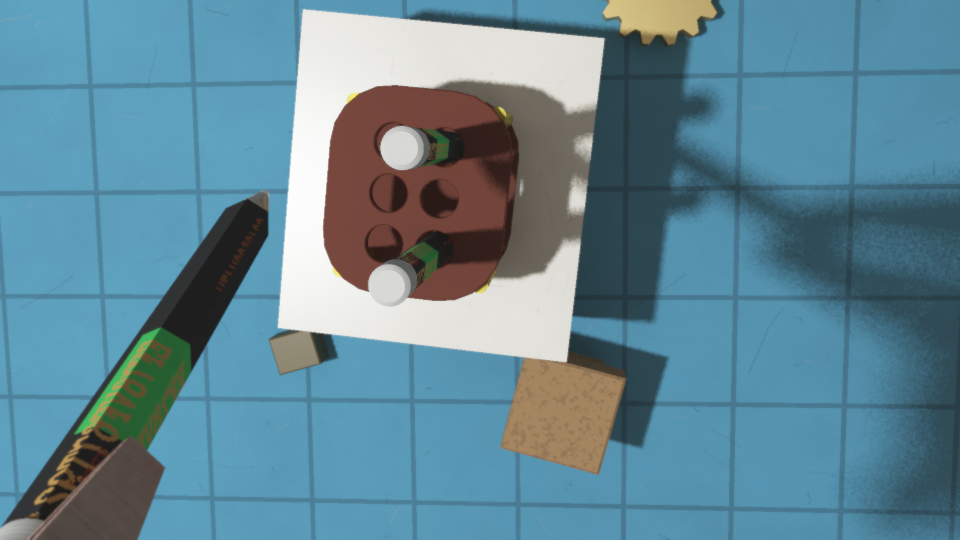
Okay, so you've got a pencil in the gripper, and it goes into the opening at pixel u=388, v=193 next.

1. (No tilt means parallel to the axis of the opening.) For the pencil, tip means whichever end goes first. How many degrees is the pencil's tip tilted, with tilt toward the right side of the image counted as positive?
-3°
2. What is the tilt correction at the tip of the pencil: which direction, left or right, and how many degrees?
Right, 3°
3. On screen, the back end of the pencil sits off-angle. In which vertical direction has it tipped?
Down
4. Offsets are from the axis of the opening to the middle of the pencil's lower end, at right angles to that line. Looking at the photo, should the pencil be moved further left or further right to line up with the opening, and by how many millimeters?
Further right, 8.9 mm
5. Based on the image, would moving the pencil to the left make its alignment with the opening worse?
Yes
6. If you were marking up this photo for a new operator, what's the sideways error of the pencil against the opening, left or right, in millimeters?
Left, 8.9 mm
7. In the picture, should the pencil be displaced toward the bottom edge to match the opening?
Yes
